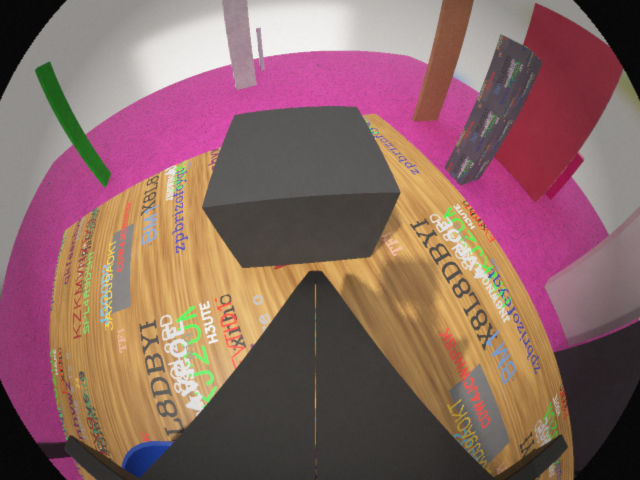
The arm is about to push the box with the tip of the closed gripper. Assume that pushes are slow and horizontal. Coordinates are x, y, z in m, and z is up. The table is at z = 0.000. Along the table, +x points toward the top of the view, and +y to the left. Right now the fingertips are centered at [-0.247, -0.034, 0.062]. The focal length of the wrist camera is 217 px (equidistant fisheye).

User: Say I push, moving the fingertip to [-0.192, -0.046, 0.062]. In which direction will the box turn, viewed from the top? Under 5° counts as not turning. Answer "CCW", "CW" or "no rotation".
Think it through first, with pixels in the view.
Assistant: The push goes from [315, 275] to [336, 190].
In the view, it goes mostly up.
The center of mass is at [299, 180]. Projected to the push's height, it's at [298, 158].
The push's line passes right of the center of mass.
Pushing up, right of the center of mass, turns it counterclockwise.
Answer: CCW

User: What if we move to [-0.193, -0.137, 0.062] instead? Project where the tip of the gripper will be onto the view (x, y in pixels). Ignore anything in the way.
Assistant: [459, 200]

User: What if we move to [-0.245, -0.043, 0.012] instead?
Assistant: [329, 297]

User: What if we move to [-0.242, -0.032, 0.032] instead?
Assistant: [313, 284]

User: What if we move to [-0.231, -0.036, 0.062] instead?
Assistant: [321, 246]
